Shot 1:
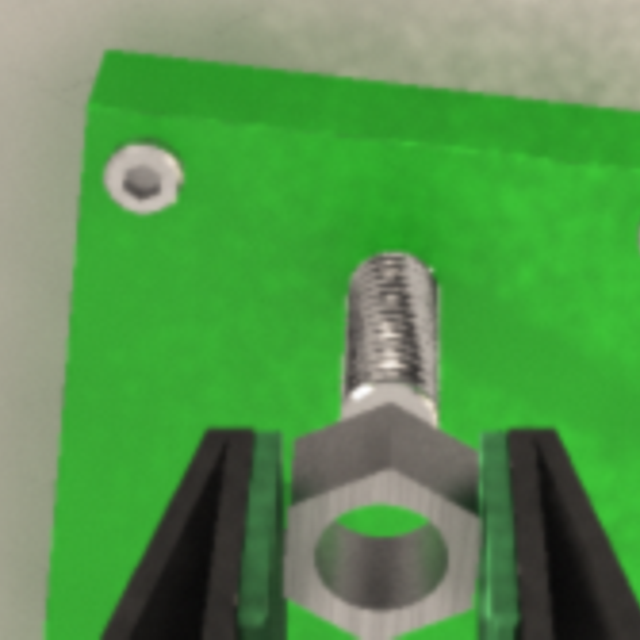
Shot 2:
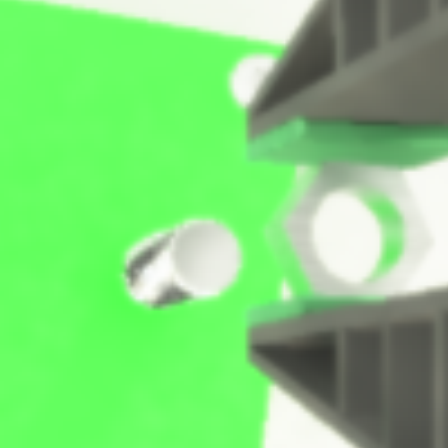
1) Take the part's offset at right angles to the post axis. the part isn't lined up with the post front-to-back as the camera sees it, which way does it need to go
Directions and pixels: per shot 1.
back, away from the camera
